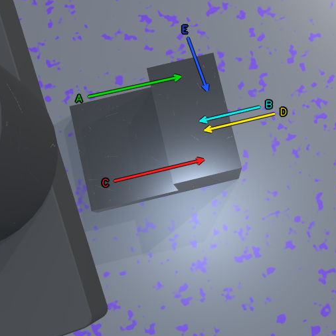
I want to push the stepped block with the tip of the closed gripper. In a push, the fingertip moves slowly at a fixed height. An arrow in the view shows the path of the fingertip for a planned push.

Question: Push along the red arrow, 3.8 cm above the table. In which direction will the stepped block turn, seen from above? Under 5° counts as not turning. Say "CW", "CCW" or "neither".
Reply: CCW
